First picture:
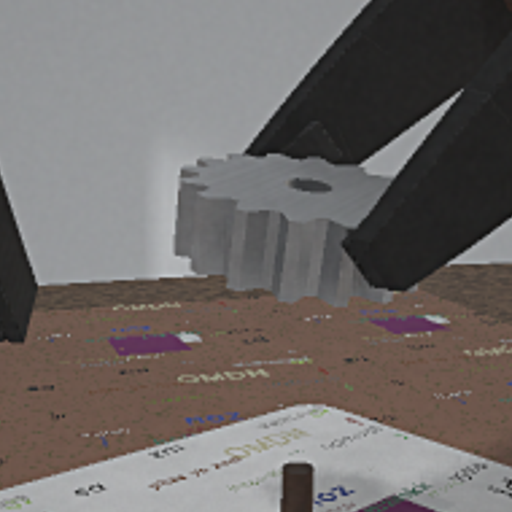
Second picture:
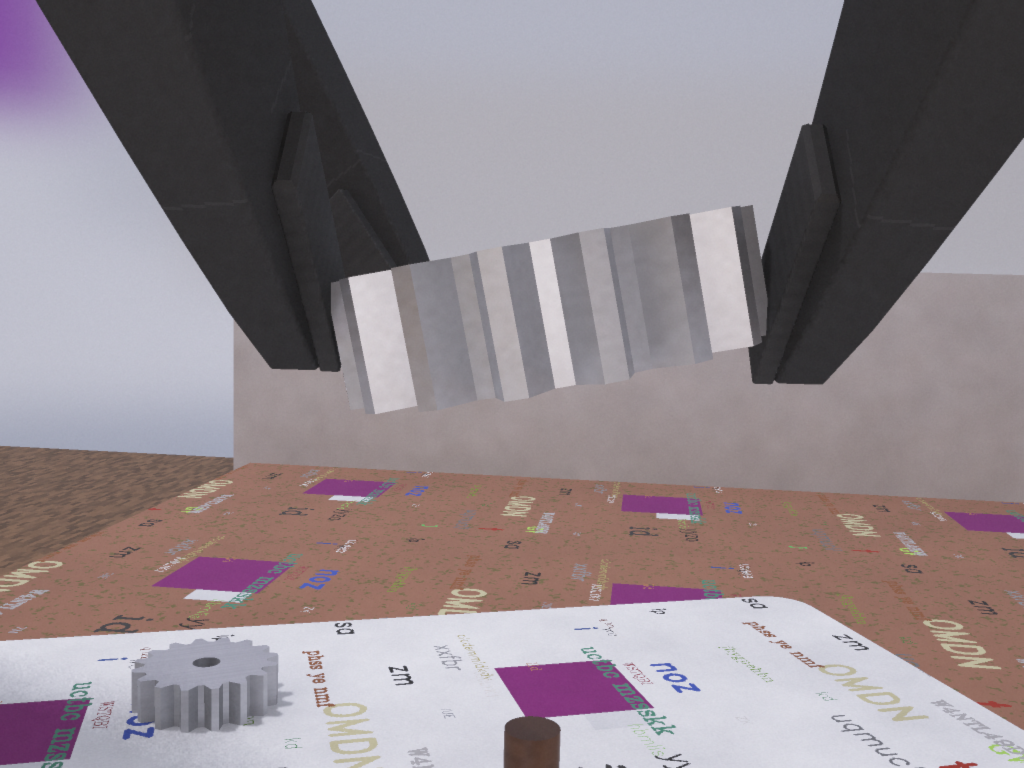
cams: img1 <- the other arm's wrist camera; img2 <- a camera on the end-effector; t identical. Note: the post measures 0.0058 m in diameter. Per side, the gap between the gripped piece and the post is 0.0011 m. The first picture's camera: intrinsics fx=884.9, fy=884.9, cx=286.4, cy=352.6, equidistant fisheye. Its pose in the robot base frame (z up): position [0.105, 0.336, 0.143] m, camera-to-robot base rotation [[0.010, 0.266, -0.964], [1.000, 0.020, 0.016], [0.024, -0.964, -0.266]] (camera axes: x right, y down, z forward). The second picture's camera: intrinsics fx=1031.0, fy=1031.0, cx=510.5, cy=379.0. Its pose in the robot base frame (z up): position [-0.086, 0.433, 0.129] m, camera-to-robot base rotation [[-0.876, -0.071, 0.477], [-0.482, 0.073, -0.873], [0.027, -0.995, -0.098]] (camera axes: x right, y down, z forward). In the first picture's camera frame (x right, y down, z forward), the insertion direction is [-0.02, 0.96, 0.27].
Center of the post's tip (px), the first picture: (298, 467)
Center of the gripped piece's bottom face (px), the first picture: (298, 255)
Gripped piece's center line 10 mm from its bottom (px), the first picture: (306, 198)
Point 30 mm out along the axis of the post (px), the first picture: (303, 301)
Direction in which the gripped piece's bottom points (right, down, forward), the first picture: [-0.13, 0.89, 0.43]
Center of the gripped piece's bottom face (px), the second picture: (558, 367)
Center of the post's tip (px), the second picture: (532, 728)
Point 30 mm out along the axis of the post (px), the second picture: (541, 441)
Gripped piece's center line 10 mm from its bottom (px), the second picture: (540, 268)
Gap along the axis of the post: 37.5 mm
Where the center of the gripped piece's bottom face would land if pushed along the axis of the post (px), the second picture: (547, 727)
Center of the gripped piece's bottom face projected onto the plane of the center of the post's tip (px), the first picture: (292, 465)

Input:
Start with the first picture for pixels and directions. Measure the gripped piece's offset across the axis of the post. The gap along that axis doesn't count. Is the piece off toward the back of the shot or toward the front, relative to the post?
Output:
Toward the back

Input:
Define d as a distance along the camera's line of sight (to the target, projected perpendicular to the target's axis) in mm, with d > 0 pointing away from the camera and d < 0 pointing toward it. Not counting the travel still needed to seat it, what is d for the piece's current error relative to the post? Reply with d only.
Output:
1.2

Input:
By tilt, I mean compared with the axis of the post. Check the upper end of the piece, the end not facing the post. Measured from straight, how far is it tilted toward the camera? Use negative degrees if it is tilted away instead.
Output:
10°

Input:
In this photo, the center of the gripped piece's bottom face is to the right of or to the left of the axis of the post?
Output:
Left

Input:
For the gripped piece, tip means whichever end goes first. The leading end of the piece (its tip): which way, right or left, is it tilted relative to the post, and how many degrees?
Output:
Left, 6°

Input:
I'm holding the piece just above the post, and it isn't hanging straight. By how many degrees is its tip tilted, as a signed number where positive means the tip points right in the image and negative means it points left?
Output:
-6°
